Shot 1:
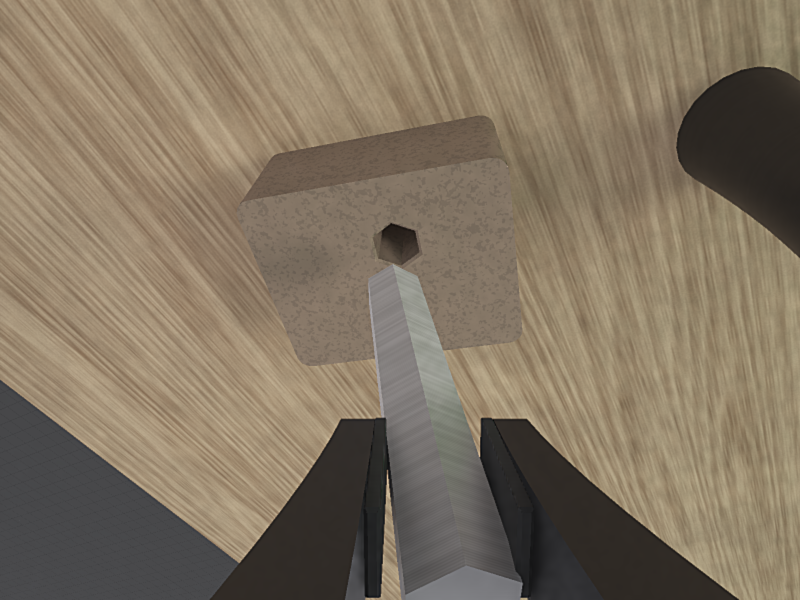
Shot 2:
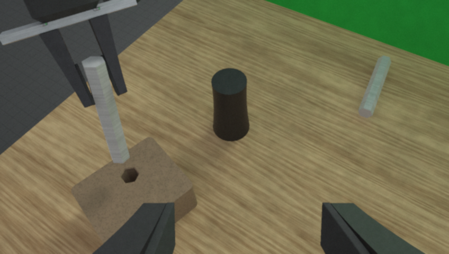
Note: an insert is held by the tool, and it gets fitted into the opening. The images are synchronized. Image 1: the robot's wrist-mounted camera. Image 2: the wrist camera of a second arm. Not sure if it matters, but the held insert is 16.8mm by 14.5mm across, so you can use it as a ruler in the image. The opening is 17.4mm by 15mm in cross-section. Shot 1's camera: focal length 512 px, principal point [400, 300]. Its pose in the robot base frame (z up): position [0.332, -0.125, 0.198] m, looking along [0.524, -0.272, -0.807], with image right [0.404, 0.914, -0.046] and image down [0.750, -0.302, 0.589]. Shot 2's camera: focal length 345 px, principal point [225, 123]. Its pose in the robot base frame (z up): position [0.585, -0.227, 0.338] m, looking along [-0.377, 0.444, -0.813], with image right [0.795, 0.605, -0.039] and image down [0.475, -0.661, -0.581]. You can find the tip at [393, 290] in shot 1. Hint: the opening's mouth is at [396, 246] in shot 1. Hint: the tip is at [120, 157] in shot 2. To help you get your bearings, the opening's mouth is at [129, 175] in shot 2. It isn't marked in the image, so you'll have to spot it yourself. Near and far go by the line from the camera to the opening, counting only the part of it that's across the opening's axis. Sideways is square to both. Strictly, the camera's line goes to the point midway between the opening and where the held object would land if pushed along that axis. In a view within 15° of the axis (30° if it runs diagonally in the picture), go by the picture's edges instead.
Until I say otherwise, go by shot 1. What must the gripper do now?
Tilt the insert's back end 7 degrees to the left and 11 degrees away from the viewer, pivoting on its tip. Roll it 11 degrees anticlockwise, as seen from its back end. Shift the insert 2.5 mm away from the viewer. Then guide it straight in.

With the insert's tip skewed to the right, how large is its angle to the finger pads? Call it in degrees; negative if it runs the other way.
-6
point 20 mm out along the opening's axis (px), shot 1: [392, 278]
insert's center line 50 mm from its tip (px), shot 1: [414, 388]
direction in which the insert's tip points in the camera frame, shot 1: [-0.10, -0.43, 0.90]
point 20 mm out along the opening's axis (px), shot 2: [123, 165]
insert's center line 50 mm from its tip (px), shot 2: [108, 113]
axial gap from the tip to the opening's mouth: 30.2 mm
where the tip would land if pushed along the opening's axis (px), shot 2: [129, 172]
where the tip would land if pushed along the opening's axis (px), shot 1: [398, 240]
